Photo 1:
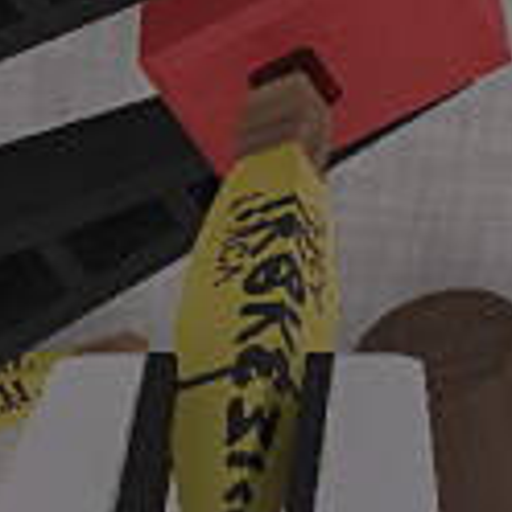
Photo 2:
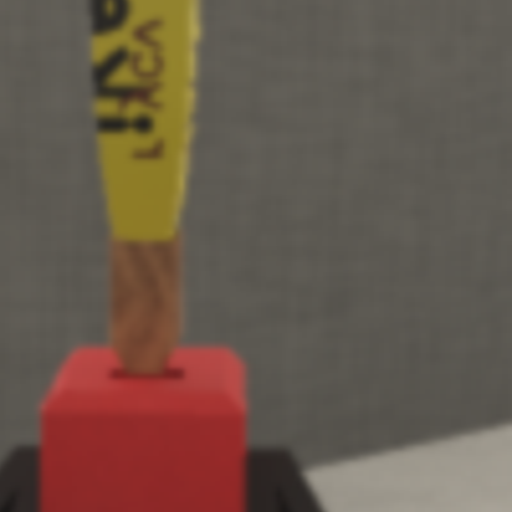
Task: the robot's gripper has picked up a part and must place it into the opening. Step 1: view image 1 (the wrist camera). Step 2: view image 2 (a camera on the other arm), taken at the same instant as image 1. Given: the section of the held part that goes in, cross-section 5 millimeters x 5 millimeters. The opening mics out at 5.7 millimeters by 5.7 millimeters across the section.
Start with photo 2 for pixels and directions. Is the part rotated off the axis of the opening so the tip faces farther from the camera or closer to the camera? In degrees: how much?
farther, 7°

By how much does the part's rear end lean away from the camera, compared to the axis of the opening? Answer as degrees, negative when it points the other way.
-7

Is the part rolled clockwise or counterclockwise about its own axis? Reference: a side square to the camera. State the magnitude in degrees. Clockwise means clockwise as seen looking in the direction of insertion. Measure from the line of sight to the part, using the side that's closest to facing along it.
Unclear from this view: somewhere between 26° clockwise and 10° counterclockwise. A closer look or another angle would help.

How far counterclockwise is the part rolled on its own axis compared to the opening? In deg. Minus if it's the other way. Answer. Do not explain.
-4

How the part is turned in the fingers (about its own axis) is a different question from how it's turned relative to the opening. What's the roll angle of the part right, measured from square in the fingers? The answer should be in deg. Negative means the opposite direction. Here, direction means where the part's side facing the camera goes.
24
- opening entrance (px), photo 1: (294, 87)
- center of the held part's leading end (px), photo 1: (292, 89)
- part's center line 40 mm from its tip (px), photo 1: (235, 458)
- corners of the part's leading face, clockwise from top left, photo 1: (269, 81), (300, 70), (316, 96), (285, 107)
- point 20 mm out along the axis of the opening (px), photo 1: (299, 237)
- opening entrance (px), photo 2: (146, 373)
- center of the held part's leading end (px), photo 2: (145, 369)
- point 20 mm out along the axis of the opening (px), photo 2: (147, 106)
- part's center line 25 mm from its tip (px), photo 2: (146, 34)
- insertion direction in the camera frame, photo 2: [-0.01, 0.98, 0.22]
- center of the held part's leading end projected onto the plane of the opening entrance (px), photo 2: (145, 374)
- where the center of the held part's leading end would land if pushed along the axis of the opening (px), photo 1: (292, 86)
